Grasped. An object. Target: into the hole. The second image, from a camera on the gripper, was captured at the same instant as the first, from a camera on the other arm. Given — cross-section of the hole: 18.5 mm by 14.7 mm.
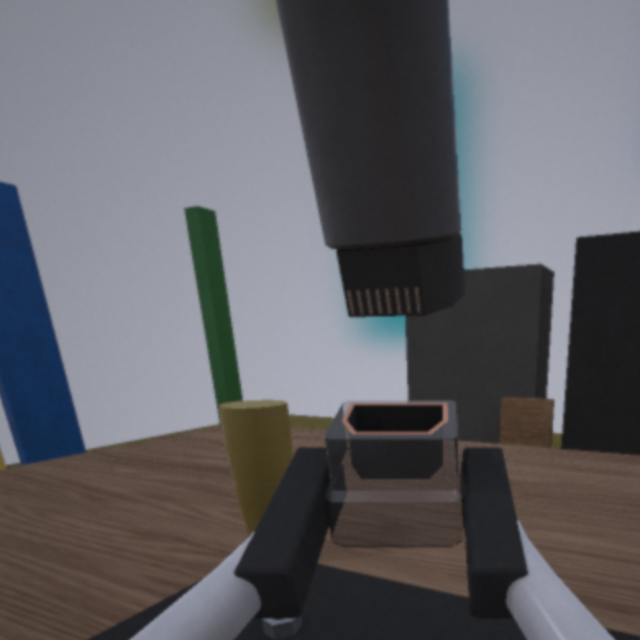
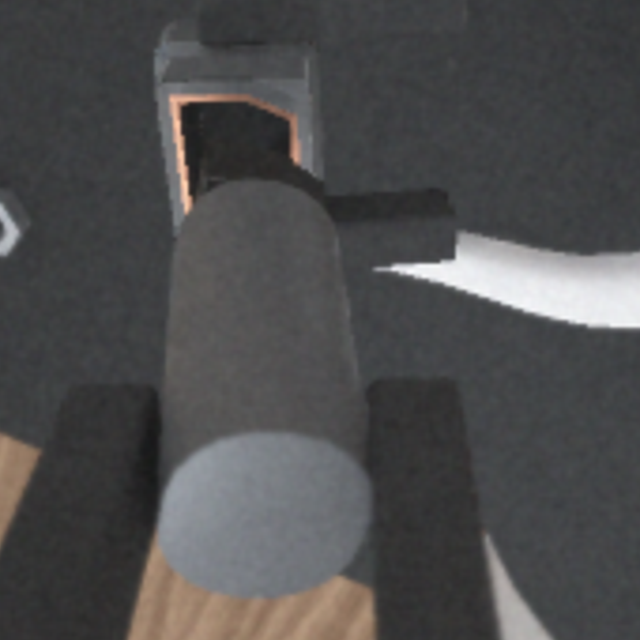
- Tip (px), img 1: [402, 306]
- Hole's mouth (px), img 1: [395, 417]
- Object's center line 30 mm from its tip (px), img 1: [371, 63]
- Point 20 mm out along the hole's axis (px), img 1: [389, 308]
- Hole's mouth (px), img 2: [239, 168]
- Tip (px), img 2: [253, 217]
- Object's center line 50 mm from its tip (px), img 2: [265, 518]
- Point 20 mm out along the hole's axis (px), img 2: [233, 234]
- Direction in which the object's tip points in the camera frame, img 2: [-0.11, -0.68, 0.73]
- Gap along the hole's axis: 20.7 mm
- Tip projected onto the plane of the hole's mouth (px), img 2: [258, 150]
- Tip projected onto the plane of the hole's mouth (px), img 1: [407, 423]

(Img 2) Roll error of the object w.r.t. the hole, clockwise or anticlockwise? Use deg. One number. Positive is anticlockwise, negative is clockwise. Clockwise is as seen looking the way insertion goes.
-16.1

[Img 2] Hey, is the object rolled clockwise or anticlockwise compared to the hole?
Clockwise

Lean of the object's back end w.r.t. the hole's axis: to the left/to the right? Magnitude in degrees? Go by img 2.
Right, 3.3°

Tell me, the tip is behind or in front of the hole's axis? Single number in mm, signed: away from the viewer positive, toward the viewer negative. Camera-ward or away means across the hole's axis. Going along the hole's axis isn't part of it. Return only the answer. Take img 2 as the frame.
-2.8

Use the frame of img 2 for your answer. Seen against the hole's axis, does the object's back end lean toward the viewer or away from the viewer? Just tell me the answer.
Away

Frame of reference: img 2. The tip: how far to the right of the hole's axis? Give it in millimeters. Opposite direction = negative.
2.3

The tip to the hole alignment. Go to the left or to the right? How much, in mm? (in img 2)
Left, 2.3 mm

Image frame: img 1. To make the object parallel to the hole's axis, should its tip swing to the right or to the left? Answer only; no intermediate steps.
Left
